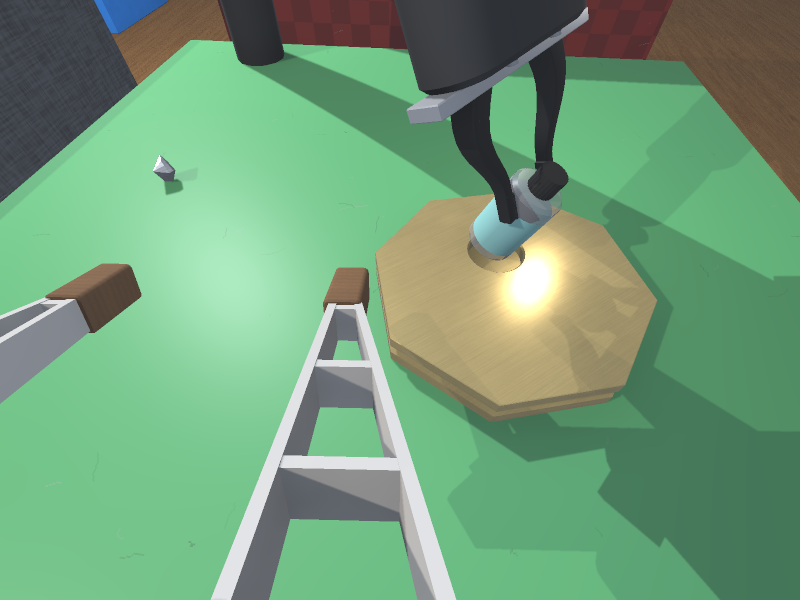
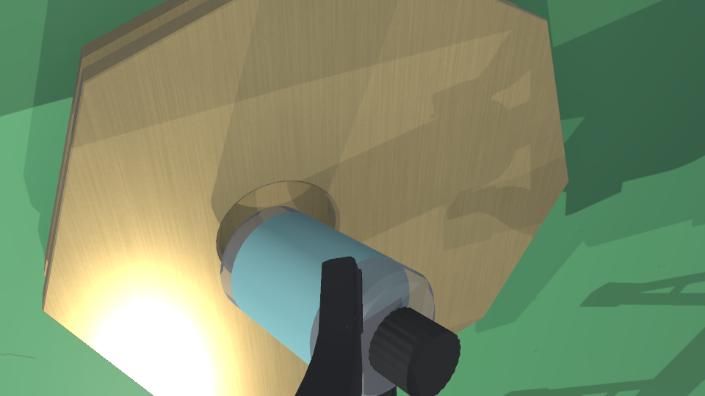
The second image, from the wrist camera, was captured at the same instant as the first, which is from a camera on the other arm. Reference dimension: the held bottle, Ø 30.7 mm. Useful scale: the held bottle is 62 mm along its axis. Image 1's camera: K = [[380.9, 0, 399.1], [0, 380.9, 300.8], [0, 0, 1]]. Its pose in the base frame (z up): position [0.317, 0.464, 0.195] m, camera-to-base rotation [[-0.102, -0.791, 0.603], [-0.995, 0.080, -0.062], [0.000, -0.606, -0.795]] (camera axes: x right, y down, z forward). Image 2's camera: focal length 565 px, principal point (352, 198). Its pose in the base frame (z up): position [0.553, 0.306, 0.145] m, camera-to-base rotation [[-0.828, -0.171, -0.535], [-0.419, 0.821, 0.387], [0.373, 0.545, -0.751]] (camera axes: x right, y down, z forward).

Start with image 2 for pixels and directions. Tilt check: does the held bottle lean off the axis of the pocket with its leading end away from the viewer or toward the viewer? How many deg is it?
away, 5 degrees
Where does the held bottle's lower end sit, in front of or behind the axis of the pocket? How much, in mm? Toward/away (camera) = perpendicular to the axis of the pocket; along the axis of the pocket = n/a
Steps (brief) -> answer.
Image 2: leading end at (266, 256), pocket at (280, 234)
Image 1: leading end at (489, 240), pocket at (496, 251)
Let g be the gap along the axis, d the offset away from image 2's camera, and s the offset to the right in image 2
s ≈ -6.1 mm
In image 2 it looks 3.8 mm out along the axis: 0.66 g + 0.76 d + 0.02 s = 3.8
In image 1 it looks 5.2 mm out along the axis: 0.73 g - 0.63 d - 0.28 s = 5.2
Solving: g = 5.3 mm, d = 0.6 mm
=> behind, 0.6 mm
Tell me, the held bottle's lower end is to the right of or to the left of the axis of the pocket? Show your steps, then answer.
Leading end at (266, 256), pocket at (280, 234)
Gap along the axis ≈ 5.2 mm
Pushed straight in, it lands at (261, 244)
Its miss has a component of 21.6 px to the left
Scale that way ≈ 3.55 px/mm
Offset = 21.6 / 3.55 = 6.1 mm
=> left
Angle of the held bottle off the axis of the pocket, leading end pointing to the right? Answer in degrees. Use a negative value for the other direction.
-22
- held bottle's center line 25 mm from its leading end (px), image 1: (512, 217)
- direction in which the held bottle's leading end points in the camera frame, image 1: [-0.33, 0.41, 0.85]
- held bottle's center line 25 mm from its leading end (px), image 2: (322, 292)
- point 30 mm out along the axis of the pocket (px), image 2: (314, 307)
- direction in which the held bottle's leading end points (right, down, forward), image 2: [-0.66, -0.29, 0.69]
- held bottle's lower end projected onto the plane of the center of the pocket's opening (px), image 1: (487, 246)
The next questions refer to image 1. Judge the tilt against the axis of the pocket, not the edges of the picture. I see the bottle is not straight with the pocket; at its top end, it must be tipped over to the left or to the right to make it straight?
It must be tipped to the left.
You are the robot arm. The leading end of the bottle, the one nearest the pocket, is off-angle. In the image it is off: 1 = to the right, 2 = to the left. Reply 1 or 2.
2
